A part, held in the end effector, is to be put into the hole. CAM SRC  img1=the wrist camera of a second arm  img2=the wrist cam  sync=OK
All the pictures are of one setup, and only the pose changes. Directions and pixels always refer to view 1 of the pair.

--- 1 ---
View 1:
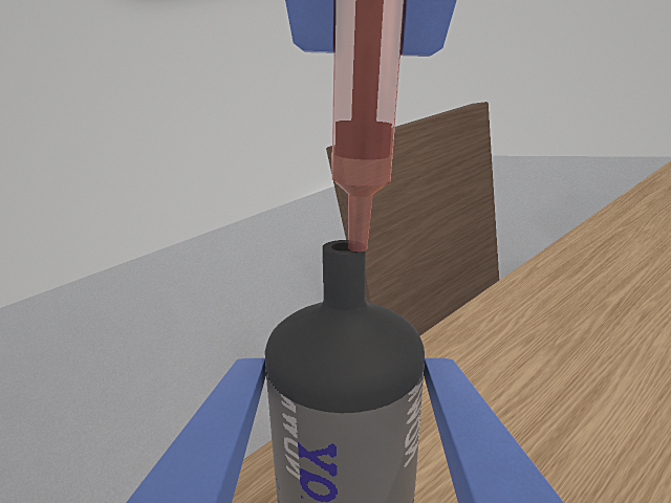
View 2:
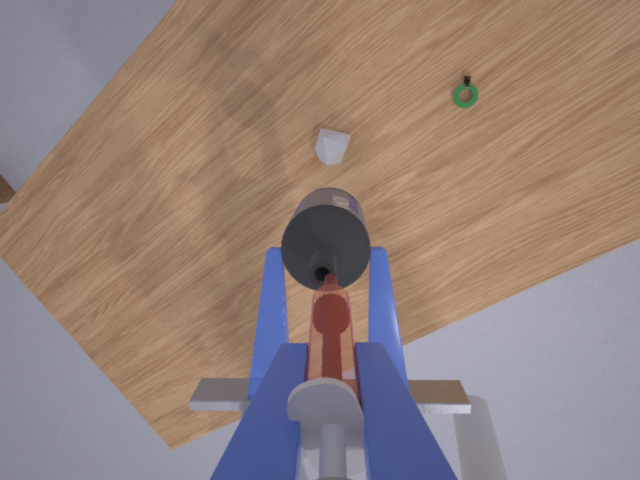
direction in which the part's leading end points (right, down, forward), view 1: [-0.03, 0.93, 0.38]
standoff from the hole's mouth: 0 mm

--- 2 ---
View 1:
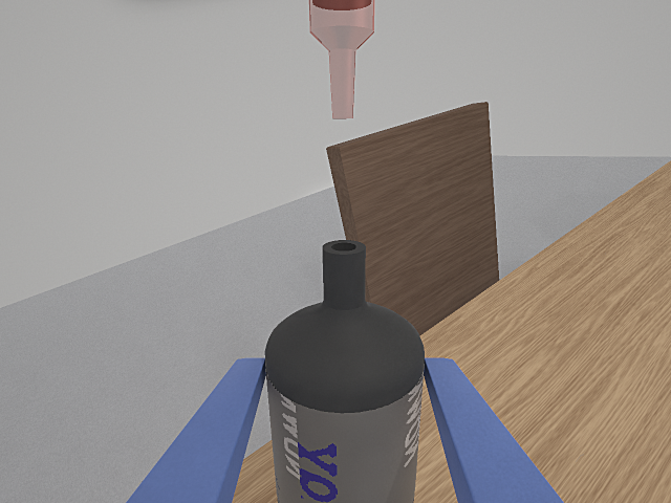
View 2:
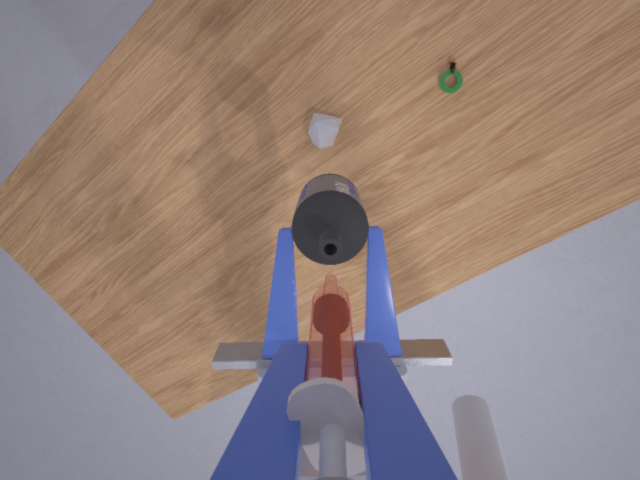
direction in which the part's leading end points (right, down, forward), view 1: [0.01, 0.95, 0.32]
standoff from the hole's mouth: 27 mm
